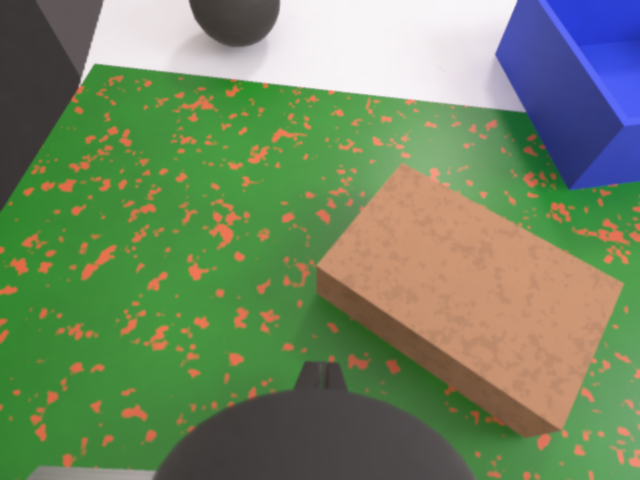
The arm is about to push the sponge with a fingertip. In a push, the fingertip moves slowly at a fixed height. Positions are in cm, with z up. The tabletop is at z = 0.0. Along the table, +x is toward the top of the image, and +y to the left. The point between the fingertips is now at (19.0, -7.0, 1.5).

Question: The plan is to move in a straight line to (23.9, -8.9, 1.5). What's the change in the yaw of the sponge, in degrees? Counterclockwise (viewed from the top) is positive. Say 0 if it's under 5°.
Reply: -20
